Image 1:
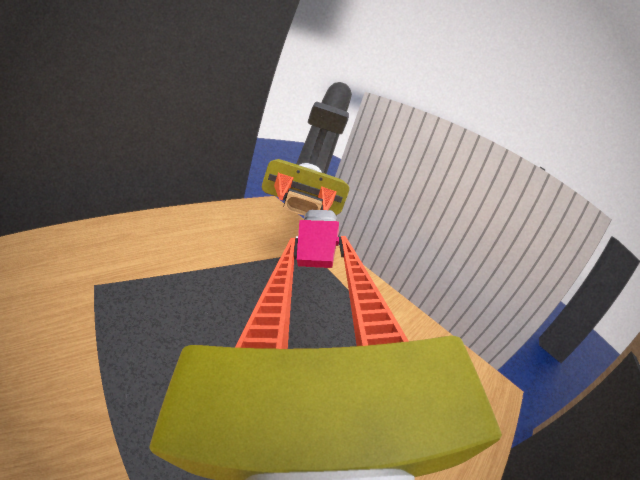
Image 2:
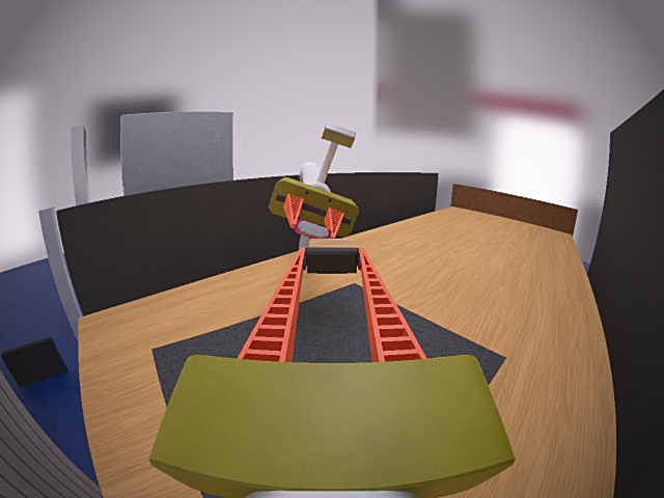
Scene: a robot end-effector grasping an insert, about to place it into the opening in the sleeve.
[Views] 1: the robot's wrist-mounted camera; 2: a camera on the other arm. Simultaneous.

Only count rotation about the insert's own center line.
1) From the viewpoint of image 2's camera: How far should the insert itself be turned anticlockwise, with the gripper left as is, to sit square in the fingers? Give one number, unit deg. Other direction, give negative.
1

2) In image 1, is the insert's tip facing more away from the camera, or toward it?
away

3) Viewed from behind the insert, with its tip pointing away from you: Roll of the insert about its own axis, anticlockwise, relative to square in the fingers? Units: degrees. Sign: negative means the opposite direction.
1
